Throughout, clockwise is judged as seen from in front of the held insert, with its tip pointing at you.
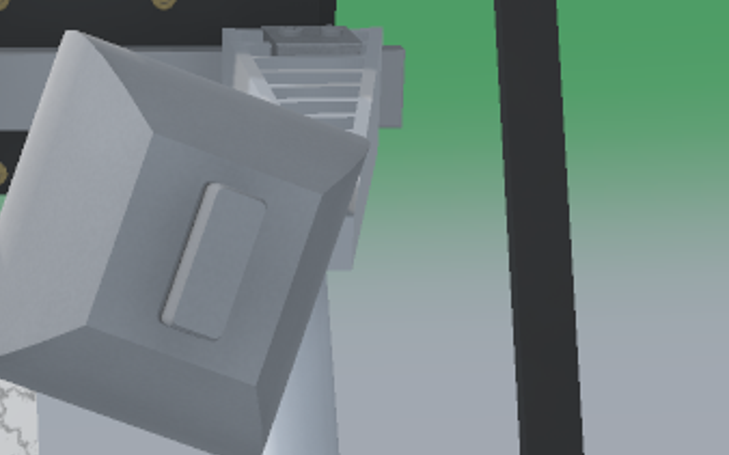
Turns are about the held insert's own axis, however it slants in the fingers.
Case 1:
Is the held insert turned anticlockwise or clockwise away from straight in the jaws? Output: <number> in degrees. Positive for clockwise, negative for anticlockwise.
+20.3
